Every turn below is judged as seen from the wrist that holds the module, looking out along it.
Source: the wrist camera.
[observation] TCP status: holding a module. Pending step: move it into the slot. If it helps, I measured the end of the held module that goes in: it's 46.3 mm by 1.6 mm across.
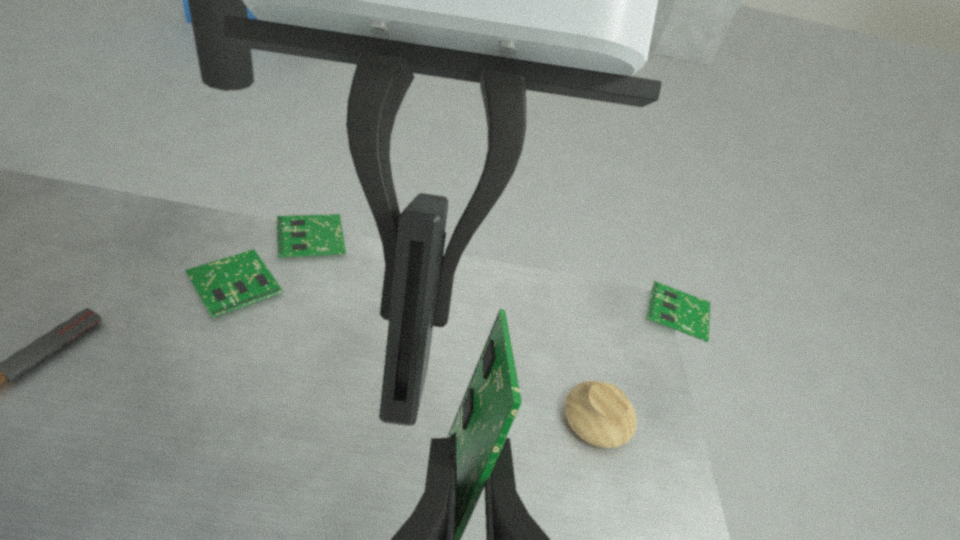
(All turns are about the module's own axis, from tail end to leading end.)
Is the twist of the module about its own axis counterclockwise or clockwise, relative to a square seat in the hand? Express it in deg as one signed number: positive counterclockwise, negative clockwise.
-20
